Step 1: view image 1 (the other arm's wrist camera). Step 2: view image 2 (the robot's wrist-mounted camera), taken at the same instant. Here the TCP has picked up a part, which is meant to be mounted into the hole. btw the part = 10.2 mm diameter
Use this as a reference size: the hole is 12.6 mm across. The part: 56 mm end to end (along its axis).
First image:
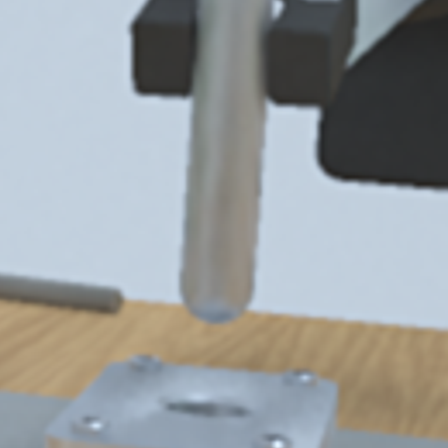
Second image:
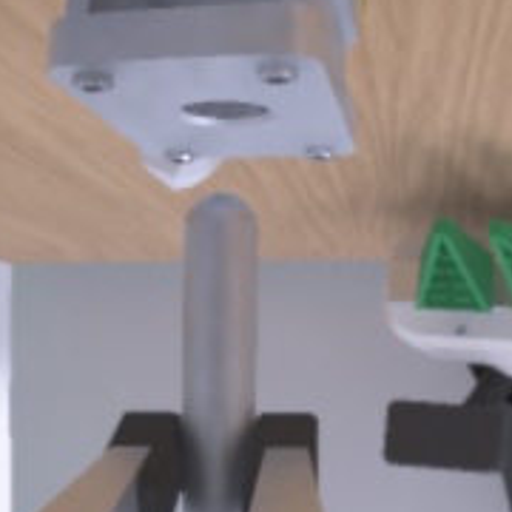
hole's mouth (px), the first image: [209, 405]
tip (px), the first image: [214, 322]
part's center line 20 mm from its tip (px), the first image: [224, 176]
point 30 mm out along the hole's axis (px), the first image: [224, 186]
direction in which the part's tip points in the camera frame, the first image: [-0.06, 0.99, 0.09]
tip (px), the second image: [221, 193]
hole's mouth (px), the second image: [225, 114]
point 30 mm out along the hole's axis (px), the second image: [219, 329]
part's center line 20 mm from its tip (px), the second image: [219, 338]
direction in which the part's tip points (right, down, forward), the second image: [0.01, -1.00, -0.05]
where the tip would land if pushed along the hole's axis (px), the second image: [224, 114]
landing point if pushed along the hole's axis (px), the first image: [208, 405]
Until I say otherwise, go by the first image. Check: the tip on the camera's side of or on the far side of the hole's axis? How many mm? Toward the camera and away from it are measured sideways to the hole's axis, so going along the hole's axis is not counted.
0 mm
